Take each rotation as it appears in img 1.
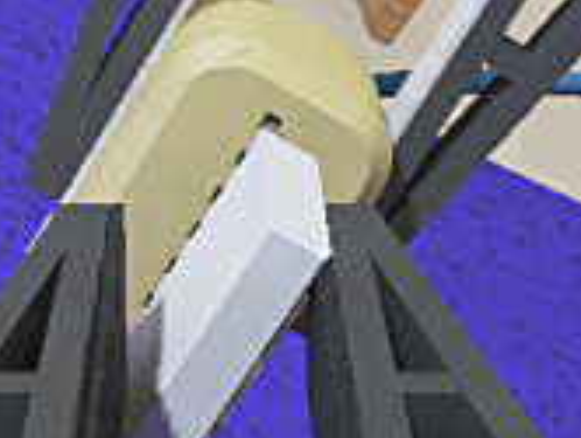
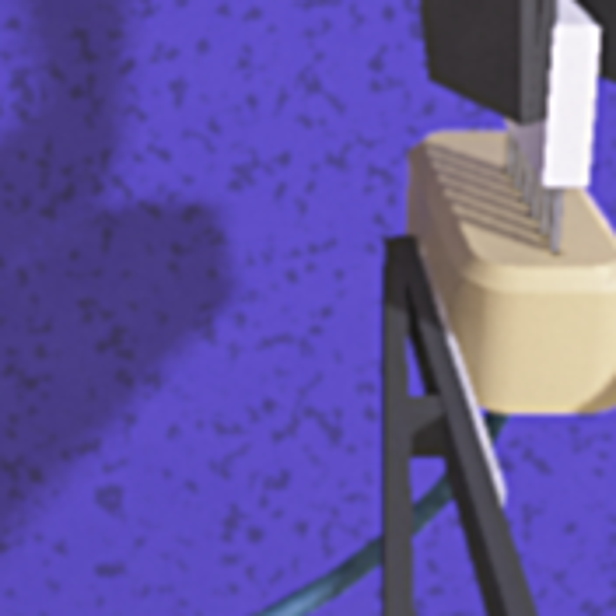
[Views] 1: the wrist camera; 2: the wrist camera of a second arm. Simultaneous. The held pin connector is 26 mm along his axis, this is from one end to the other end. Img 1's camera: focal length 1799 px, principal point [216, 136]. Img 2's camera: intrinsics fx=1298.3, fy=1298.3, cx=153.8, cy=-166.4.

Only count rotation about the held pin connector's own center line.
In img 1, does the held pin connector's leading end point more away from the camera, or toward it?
away
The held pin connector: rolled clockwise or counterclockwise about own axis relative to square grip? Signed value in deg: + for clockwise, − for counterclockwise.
31
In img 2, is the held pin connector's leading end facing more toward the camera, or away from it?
away
